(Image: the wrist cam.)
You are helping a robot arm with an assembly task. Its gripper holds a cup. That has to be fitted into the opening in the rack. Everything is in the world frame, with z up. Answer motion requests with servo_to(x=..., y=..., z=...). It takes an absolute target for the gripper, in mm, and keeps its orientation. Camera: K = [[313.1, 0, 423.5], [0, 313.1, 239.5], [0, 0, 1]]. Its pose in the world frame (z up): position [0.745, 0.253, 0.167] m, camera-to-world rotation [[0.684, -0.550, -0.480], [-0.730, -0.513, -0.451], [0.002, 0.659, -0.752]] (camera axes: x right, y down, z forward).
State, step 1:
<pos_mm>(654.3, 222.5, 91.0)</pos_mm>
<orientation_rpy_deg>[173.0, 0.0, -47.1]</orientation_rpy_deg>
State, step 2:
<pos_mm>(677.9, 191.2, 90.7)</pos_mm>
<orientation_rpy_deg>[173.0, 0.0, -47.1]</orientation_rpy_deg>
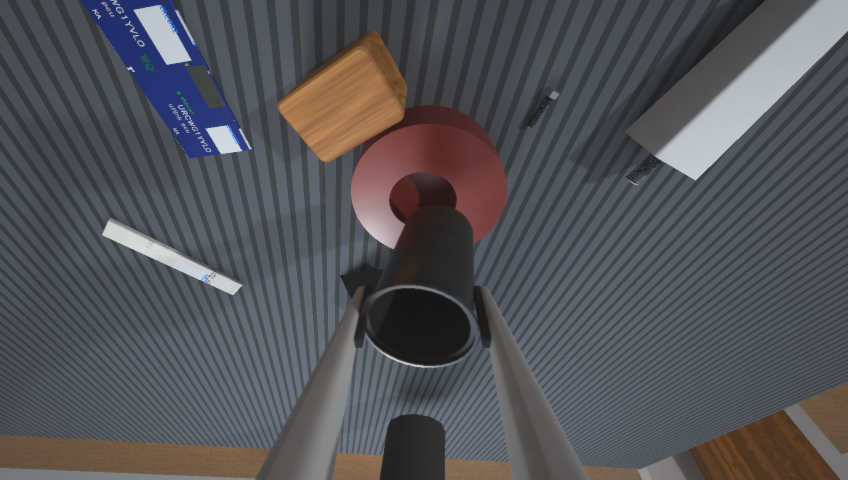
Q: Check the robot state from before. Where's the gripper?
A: (677.9, 191.2, 90.7)

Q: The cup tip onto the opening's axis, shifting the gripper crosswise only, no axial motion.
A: servo_to(x=673.2, y=196.9, z=90.7)

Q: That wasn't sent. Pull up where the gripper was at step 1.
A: (654.3, 222.5, 91.0)

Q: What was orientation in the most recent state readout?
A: [173.0, 0.0, -47.1]
